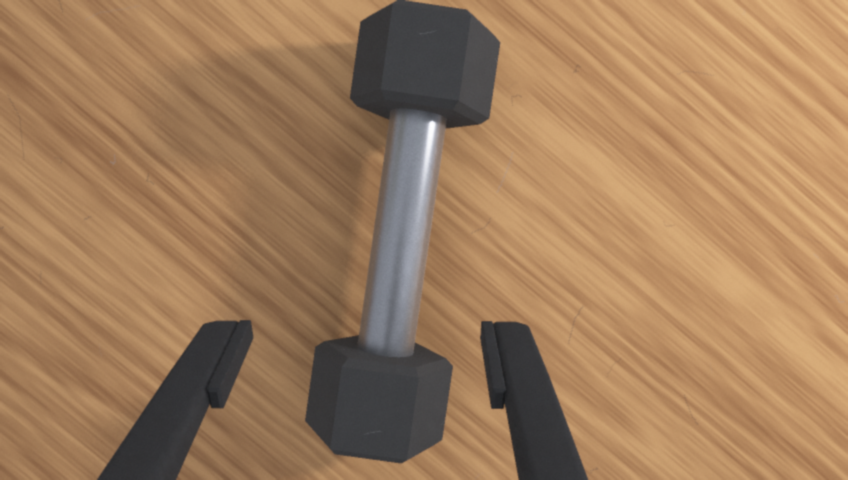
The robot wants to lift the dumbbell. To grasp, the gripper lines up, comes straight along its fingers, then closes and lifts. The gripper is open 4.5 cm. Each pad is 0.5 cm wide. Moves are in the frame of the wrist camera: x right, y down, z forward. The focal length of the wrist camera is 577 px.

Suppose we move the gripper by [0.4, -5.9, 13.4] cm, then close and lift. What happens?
It swings in the fingers, since they grip too far from its center of mass.

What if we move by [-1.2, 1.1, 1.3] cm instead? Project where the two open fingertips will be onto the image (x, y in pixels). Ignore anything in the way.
[218, 367] and [421, 367]

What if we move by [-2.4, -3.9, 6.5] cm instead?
[238, 171] and [384, 172]

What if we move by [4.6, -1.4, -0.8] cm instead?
[491, 261] and [735, 262]

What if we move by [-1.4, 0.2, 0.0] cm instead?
[180, 336] and [407, 337]

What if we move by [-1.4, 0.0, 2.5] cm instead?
[224, 312] and [410, 313]

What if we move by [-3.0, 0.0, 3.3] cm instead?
[175, 308] and [352, 309]

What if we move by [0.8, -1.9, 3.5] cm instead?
[325, 233] and [499, 234]
